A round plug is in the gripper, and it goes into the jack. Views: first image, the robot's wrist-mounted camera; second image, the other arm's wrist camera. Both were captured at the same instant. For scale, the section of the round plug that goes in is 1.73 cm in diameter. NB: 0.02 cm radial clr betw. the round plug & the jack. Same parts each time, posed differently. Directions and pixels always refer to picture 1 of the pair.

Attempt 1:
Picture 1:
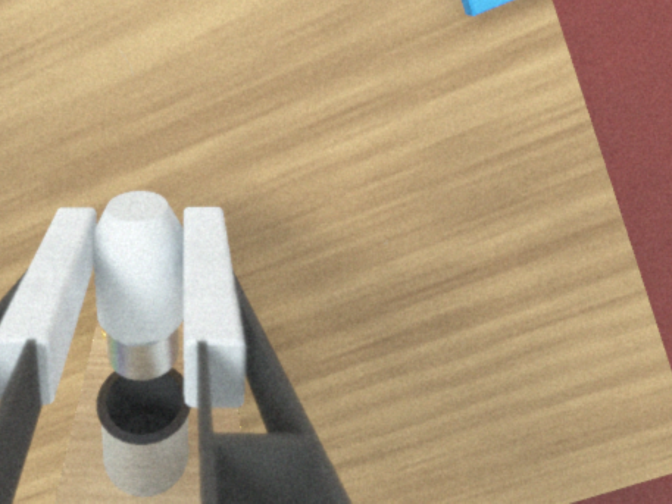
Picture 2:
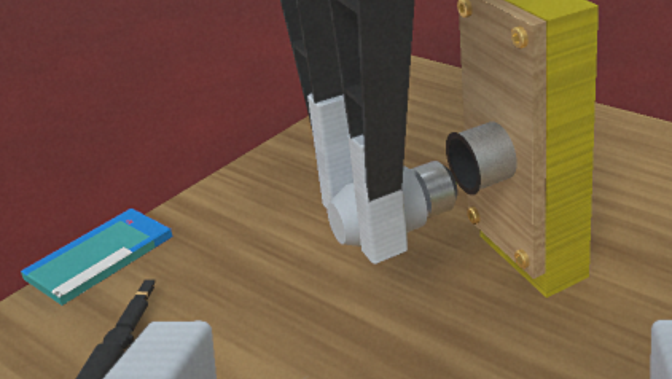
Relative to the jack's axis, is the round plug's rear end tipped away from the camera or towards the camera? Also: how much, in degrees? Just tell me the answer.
1° towards
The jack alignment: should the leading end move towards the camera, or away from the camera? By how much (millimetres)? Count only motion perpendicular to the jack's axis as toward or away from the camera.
5 mm towards
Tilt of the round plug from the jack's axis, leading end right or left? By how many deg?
0°
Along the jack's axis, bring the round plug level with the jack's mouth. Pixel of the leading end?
[144, 379]
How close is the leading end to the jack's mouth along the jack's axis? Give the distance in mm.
6 mm

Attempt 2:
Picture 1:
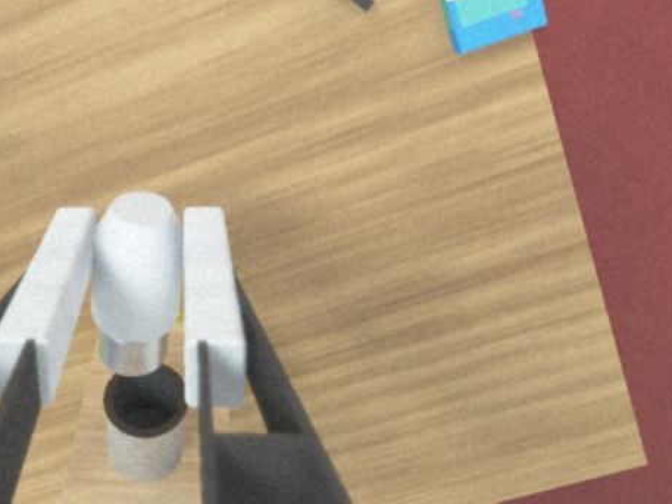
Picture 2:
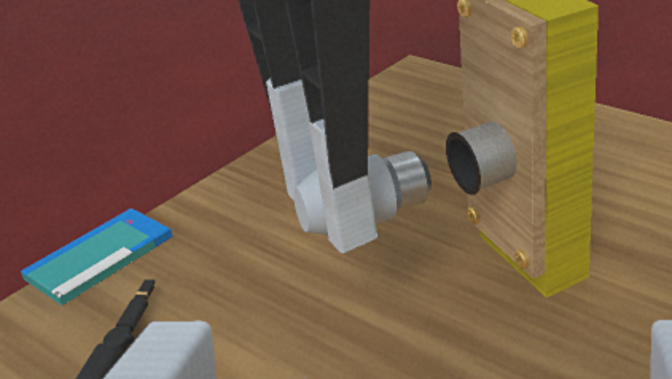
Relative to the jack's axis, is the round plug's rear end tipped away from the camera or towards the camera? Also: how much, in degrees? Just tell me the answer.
3° towards
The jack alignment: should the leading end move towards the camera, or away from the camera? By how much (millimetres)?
3 mm away
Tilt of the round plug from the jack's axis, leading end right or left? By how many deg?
3° left
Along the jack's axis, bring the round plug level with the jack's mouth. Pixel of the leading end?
[132, 408]
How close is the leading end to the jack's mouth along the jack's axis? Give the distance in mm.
17 mm

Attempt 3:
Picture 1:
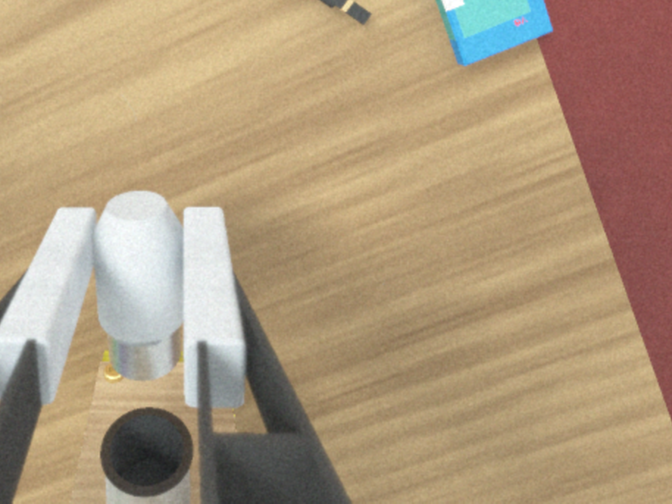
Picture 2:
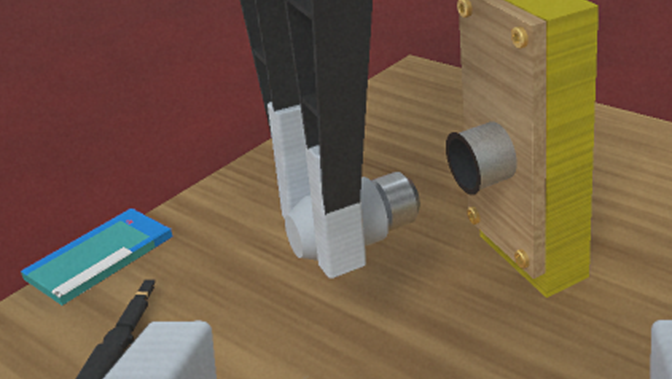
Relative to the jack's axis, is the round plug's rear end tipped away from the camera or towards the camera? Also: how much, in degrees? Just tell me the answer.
2° towards
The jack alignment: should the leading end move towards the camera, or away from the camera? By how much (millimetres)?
4 mm towards
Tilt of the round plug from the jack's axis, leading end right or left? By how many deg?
1° right
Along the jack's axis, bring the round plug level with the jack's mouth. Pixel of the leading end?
[148, 430]
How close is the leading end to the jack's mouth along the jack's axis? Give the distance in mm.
20 mm
